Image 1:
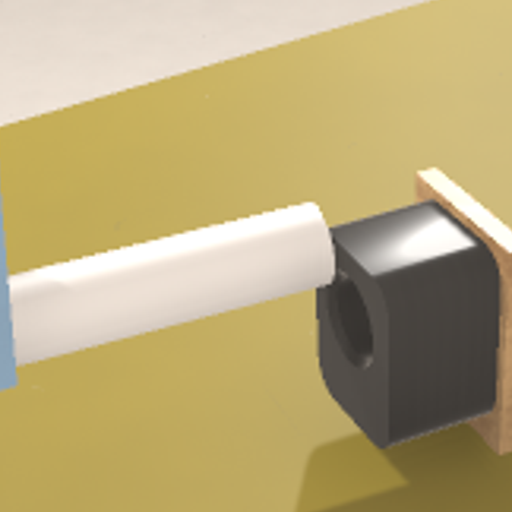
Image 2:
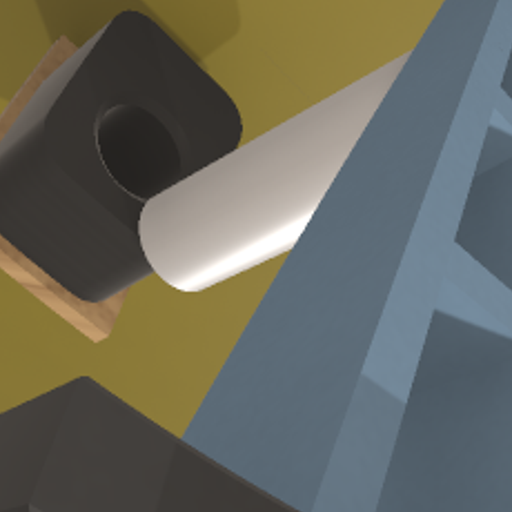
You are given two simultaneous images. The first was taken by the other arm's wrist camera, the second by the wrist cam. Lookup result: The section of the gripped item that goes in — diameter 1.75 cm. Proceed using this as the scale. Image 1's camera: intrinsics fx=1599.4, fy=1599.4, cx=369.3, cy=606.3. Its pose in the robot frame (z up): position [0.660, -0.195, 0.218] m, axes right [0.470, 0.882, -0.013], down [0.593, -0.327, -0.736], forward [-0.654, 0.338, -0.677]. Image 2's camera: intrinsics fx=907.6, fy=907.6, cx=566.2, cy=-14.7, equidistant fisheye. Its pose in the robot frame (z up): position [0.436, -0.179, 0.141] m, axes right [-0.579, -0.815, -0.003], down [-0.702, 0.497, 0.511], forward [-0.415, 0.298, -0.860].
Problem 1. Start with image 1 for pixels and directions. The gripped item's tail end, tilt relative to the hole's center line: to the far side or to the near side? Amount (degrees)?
2° to the far side
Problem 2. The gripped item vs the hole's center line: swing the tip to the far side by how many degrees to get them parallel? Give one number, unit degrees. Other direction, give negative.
2
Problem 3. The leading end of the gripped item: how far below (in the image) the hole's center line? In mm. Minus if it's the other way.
-17.1
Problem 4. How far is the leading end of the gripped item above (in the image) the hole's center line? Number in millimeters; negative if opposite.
17.1
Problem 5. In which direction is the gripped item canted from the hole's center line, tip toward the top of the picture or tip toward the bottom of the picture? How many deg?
1° down
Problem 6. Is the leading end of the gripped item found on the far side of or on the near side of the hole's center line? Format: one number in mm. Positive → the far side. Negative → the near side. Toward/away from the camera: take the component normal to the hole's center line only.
4.1
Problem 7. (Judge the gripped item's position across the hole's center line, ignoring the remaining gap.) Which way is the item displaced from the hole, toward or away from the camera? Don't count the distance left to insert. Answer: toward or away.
away
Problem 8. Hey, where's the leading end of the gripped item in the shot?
(317, 244)
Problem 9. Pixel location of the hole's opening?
(349, 319)
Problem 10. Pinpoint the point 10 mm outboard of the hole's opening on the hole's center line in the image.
(307, 332)
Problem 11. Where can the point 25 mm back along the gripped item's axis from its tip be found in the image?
(208, 271)
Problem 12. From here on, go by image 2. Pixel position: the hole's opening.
(145, 147)
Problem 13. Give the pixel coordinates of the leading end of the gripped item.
(180, 241)
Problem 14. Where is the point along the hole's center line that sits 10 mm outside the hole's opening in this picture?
(179, 123)
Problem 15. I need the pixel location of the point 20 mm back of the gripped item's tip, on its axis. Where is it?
(259, 201)
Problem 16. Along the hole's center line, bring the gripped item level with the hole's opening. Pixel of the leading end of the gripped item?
(178, 243)
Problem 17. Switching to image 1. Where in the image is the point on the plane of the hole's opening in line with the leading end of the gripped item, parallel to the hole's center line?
(320, 243)
